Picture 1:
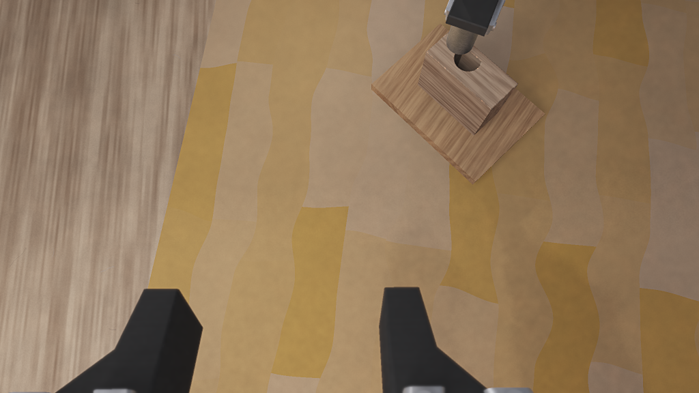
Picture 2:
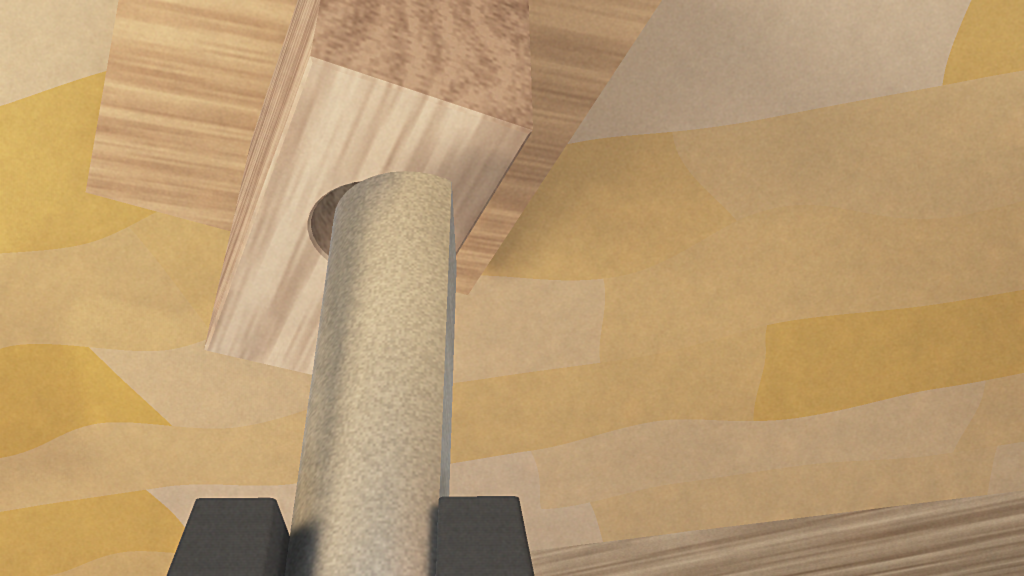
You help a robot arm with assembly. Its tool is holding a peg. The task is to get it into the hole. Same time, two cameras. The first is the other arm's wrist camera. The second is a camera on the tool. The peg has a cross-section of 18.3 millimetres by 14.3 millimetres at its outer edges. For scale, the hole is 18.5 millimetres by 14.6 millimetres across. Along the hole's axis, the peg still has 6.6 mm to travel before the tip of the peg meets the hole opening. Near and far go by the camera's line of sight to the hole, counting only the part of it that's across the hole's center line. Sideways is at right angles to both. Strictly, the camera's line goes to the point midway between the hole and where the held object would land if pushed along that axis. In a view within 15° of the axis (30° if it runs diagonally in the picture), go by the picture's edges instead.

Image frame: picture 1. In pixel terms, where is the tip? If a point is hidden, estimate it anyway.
[459, 43]
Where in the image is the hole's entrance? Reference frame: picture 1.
[467, 58]
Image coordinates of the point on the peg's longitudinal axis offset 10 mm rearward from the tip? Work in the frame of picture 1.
[463, 34]
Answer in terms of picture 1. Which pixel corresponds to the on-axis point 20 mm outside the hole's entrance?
[475, 42]
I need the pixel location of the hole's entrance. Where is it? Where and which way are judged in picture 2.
[381, 232]
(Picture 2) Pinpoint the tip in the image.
[411, 221]
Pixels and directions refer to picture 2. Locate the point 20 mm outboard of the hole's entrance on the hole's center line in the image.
[369, 357]
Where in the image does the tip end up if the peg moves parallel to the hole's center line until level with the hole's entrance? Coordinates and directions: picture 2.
[413, 182]
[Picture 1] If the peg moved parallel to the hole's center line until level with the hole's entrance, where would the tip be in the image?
[457, 48]
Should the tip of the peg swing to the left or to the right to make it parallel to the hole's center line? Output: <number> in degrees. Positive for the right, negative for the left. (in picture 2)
0
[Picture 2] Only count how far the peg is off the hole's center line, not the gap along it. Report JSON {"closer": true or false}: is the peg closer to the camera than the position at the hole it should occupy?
{"closer": true}
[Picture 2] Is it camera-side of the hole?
Yes.
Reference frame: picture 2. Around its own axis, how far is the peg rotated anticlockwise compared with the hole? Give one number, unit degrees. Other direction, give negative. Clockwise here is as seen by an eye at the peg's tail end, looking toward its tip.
24
